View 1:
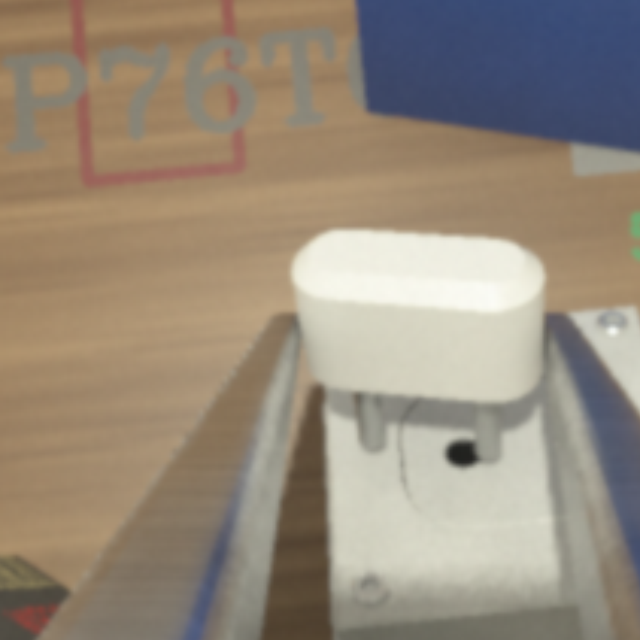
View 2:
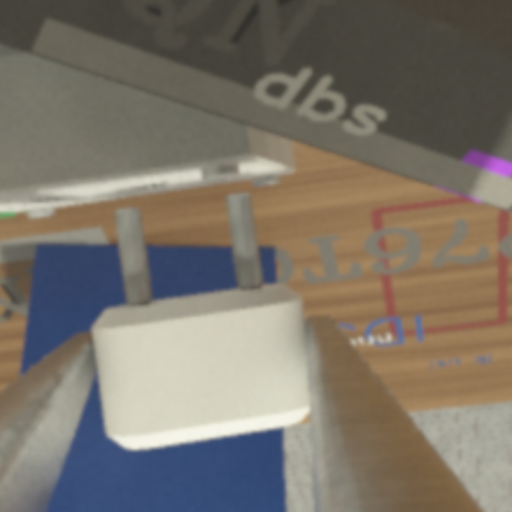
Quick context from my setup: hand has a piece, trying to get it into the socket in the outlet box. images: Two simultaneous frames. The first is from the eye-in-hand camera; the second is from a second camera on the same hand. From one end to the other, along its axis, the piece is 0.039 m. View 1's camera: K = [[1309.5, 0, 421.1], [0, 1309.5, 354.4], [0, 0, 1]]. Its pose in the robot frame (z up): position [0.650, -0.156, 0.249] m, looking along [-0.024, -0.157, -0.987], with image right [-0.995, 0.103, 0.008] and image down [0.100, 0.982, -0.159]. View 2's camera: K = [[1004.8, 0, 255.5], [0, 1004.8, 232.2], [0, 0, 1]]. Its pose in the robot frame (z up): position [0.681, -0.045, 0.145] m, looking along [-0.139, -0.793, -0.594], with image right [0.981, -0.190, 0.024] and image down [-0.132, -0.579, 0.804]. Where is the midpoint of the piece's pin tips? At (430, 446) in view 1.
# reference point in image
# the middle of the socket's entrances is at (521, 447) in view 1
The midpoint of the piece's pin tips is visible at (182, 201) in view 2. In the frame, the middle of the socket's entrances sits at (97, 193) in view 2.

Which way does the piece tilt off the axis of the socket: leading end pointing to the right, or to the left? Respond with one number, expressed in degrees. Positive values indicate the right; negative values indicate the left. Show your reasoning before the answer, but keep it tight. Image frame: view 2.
Leading end at (182, 201)
30 mm back along its center line: (206, 376)
If it were straight, that would be at (206, 376)
The difference has a component of 0.0 px to the right
At about 5.89 px/mm, that's 0.0 / 5.89 = 0.0 mm
Its tail end leans asin(0.0 / 30) = 0° that way
Answer: 0
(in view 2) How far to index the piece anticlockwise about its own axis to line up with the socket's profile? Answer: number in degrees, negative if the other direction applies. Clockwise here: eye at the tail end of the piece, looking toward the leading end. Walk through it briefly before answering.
Across its leading end, its midline runs from (114, 210) to (250, 192)
Matched to the socket, that would run from (117, 210) to (249, 192)
So it's rolled about 15° clockwise
Answer: 15
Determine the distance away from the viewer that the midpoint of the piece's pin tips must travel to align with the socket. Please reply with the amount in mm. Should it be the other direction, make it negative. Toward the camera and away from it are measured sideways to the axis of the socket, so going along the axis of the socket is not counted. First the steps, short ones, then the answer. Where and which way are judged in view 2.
View 2: leading end at (182, 201), socket at (97, 193)
View 1: leading end at (430, 446), socket at (521, 447)
Let g be the gap along the axis, d the offset away from view 2's camera, and s the offset to the right in view 2
s ≈ 14.2 mm
In view 2 it looks 3.3 mm out along the axis: 1.0 g + 0.05 d = 3.3
In view 1 it looks 0.1 mm out along the axis: 0.67 g + 0.74 d + 0.08 s = 0.1
Solving: g = 3.5 mm, d = -4.6 mm
Answer: 4.6
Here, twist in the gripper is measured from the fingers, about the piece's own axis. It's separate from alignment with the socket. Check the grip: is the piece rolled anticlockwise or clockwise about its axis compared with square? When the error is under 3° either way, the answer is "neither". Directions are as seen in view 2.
clockwise
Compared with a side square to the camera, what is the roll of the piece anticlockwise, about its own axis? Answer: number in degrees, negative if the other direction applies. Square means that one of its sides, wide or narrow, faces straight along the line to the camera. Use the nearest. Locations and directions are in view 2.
-3
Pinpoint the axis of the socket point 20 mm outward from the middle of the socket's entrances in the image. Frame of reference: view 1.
(521, 358)
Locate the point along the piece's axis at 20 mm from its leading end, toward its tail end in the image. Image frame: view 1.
(423, 356)
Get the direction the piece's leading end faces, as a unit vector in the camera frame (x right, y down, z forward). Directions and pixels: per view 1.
[0.06, 0.72, 0.69]
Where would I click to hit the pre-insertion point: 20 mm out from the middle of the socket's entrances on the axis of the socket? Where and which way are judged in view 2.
(113, 307)
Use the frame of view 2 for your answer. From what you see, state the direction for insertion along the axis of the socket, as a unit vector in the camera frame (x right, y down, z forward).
[-0.13, -0.99, -0.01]
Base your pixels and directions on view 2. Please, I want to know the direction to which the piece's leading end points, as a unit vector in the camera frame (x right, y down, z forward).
[-0.13, -0.99, -0.01]
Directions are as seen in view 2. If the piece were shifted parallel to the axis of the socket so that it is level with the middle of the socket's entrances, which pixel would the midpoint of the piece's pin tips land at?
(180, 180)
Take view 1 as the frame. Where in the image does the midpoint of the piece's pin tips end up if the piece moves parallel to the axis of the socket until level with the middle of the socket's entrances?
(431, 460)
